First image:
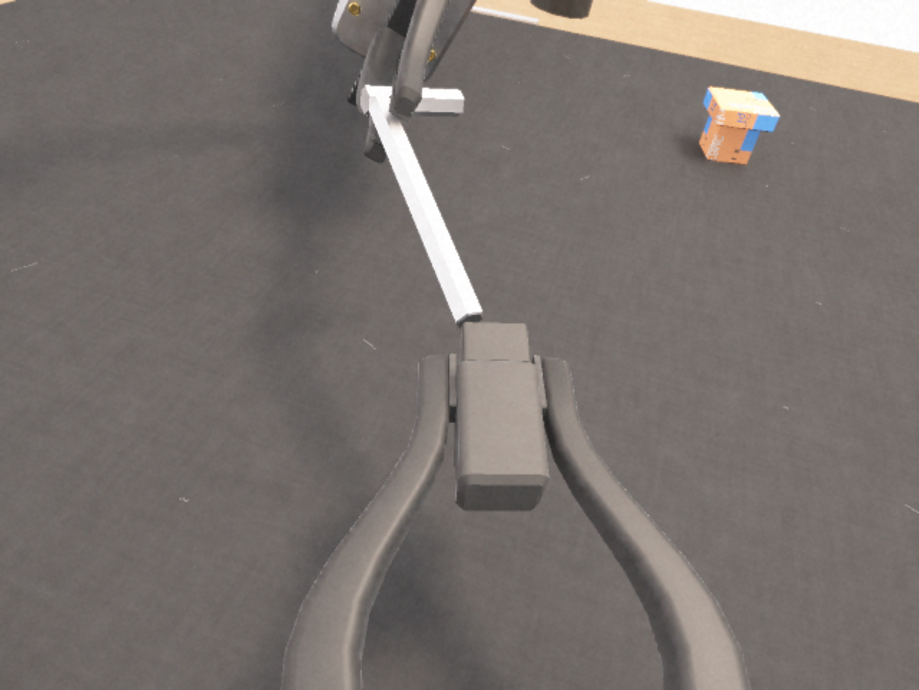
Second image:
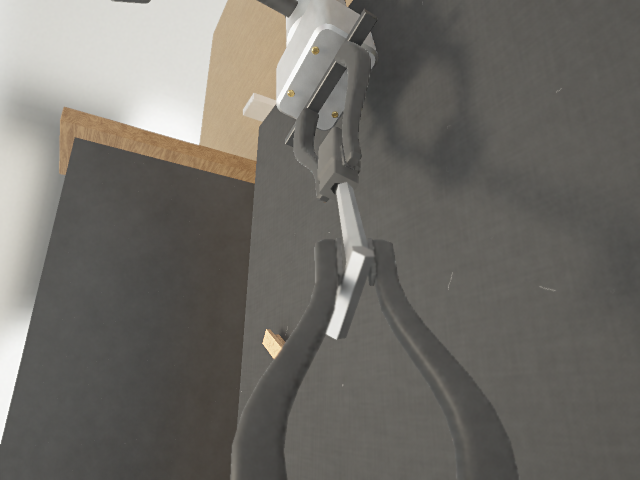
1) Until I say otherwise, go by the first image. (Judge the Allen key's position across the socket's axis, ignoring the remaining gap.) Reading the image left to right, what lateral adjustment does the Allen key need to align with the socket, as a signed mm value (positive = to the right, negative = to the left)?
+5.3 mm

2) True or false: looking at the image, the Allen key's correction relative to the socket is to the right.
True

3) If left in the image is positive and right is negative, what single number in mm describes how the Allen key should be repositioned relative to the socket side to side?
-5.3 mm

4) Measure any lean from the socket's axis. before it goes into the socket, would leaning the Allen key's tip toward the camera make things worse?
no

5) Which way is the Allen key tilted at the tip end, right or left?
Right

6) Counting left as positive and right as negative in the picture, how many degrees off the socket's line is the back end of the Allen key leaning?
19°

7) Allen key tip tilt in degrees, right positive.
19
